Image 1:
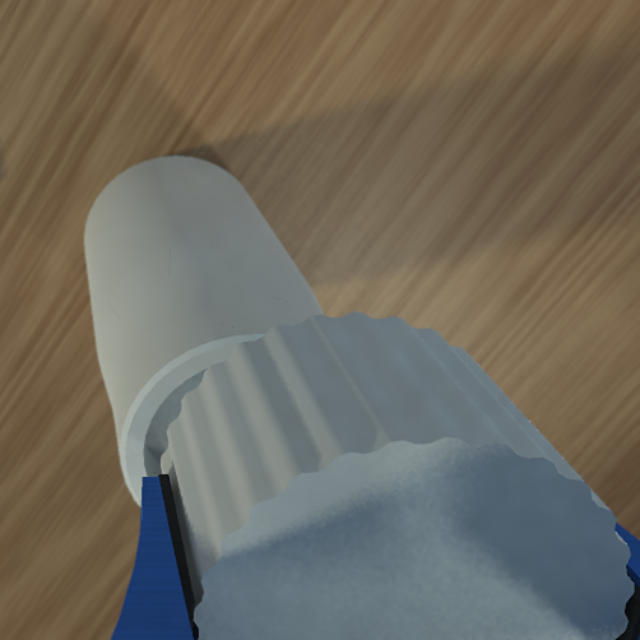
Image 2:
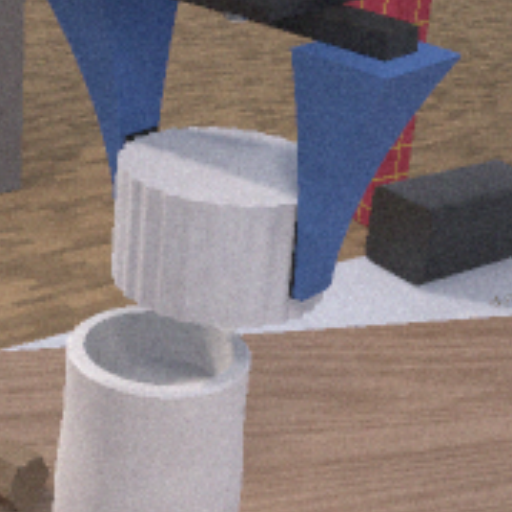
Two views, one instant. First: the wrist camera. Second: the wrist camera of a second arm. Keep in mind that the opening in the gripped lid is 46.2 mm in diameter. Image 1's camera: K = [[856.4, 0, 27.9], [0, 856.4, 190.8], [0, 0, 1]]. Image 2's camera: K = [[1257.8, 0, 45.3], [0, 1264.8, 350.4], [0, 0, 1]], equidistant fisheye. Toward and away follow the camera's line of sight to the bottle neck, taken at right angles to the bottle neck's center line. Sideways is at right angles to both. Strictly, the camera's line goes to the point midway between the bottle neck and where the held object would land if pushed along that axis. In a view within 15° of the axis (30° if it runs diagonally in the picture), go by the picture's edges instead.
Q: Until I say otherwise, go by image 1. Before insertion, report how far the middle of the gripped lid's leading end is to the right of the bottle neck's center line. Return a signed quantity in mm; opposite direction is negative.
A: 11
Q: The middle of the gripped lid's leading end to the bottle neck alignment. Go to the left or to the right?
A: left
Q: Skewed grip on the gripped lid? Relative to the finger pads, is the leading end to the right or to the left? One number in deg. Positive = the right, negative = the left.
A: 0
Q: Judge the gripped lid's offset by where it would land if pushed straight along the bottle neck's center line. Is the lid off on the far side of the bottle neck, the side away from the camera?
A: No
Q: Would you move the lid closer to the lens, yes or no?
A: No
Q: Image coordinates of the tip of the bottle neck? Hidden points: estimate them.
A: [249, 450]
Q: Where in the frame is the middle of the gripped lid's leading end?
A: [331, 464]
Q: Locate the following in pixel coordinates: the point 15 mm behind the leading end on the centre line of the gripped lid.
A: [367, 535]
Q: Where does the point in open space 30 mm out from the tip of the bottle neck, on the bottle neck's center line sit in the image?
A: [297, 581]
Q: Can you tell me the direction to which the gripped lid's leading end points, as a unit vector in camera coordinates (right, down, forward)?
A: [0.01, -0.34, 0.94]
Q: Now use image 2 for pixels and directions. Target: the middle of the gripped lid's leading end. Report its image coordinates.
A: [218, 277]
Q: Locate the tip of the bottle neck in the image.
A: [159, 346]
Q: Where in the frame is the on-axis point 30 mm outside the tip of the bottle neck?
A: [168, 234]
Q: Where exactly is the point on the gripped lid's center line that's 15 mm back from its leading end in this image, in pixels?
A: [223, 220]
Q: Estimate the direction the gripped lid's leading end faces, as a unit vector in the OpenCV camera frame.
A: [-0.03, 0.87, 0.49]
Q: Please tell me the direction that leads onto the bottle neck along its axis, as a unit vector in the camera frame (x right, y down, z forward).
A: [-0.03, 0.87, 0.49]
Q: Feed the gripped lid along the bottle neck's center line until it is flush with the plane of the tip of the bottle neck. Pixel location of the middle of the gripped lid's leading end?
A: [211, 344]
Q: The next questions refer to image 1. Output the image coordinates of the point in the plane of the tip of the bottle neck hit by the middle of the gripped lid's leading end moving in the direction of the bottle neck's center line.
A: [297, 396]
